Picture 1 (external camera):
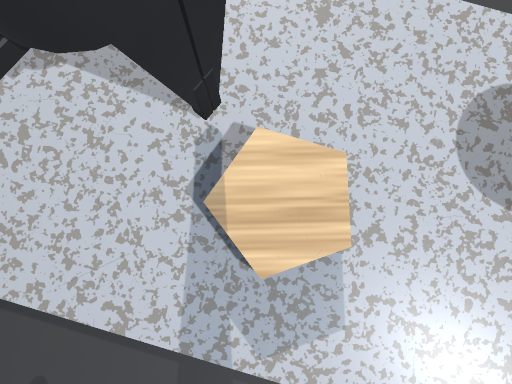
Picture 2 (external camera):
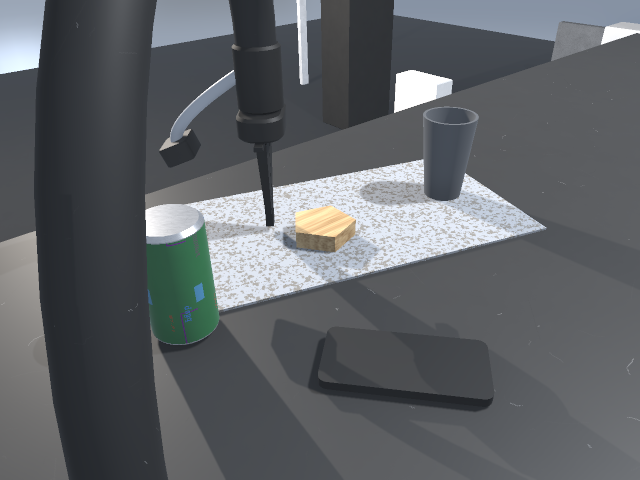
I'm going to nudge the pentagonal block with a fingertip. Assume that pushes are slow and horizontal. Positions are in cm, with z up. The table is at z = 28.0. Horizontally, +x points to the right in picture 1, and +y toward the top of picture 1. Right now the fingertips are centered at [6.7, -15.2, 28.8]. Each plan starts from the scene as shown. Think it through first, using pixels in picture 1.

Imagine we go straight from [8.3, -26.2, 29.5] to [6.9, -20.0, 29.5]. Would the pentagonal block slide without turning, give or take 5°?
Center of mass: [282, 202]
Path: [231, 307] to [207, 188]
Looking along the push, its line passes 3.8 cm left of the center of mass.
Pushing on the left turns it clockwise.
Answer: No.

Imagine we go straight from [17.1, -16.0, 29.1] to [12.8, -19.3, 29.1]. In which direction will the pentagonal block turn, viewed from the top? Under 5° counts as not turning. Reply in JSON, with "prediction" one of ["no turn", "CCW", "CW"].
Center of mass: [282, 202]
Path: [390, 119] to [316, 176]
The line of the push goes through the center of mass.
That leaves almost no lever to turn it.
Answer: {"prediction": "no turn"}

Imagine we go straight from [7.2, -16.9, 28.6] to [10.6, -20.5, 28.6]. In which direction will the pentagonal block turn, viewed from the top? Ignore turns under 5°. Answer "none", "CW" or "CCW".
Center of mass: [282, 202]
Path: [215, 135] to [275, 200]
Looking along the push, its line passes 0.1 cm right of the center of mass.
That leaves almost no lever to turn it.
Answer: none

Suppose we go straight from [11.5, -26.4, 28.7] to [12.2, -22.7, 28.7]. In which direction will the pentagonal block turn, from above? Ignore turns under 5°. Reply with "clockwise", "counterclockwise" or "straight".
Center of mass: [282, 202]
Path: [292, 308] to [304, 239]
Looking along the push, its line passes 1.7 cm right of the center of mass.
Pushing on the right turns it counterclockwise.
Answer: counterclockwise
